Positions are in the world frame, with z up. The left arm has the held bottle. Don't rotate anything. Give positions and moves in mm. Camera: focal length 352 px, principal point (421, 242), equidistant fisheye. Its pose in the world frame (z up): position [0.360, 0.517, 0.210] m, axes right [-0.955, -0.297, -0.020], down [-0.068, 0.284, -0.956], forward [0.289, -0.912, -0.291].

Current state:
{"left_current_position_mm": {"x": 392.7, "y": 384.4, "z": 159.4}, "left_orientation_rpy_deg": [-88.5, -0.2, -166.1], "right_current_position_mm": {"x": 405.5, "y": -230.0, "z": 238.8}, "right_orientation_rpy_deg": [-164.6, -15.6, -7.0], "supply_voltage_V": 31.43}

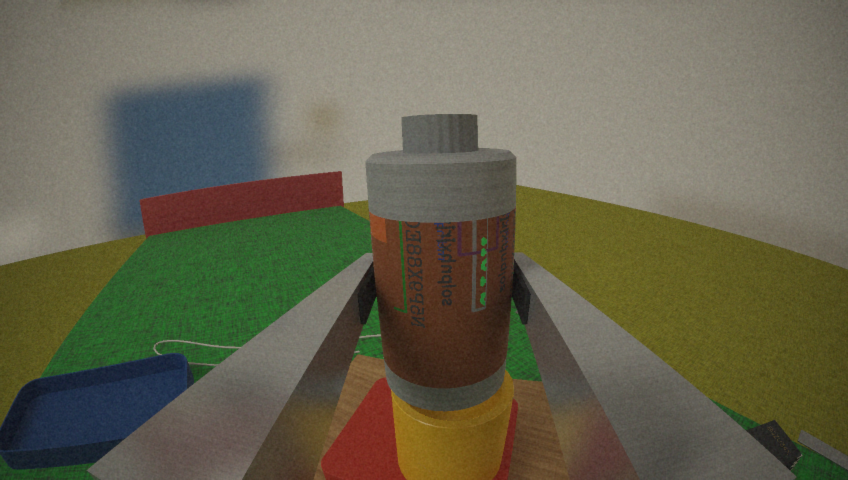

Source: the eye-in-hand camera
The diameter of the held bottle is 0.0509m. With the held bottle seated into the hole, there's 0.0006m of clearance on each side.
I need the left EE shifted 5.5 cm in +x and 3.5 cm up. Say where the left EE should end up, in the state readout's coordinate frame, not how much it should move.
{"x": 447.7, "y": 384.4, "z": 194.4}
